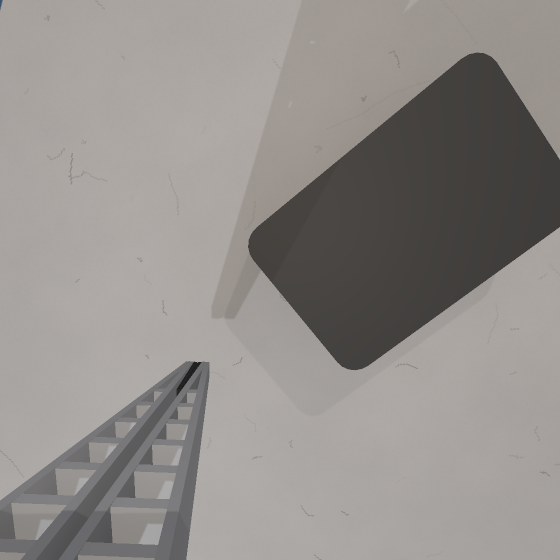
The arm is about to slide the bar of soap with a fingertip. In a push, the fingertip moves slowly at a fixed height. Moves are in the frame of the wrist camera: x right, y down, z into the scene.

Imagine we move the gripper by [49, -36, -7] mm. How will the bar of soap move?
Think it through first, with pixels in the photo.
The push goes from [198, 367] to [331, 270].
In the photo, it goes mostly right.
The center of mass is at [397, 223].
The push's line passes through the center of mass.
Pushing right, through the center of mass, slides it with almost no turn.
Answer: It slides along with almost no turn.

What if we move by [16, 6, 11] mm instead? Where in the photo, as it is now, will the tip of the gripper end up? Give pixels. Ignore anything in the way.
[243, 376]
